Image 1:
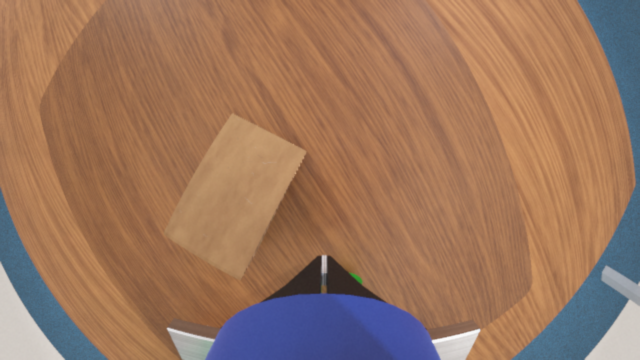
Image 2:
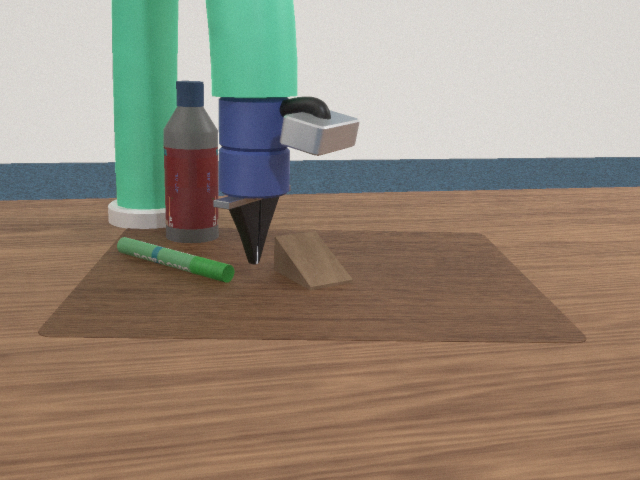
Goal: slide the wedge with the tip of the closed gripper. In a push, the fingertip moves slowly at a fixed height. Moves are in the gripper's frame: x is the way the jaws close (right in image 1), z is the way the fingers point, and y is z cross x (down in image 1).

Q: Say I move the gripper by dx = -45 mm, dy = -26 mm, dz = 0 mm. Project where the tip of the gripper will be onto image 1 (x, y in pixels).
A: [232, 211]

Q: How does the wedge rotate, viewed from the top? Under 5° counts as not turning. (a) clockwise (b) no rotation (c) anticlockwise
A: b

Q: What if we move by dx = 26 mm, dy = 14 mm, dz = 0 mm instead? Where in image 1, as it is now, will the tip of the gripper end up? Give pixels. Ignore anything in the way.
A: [373, 282]
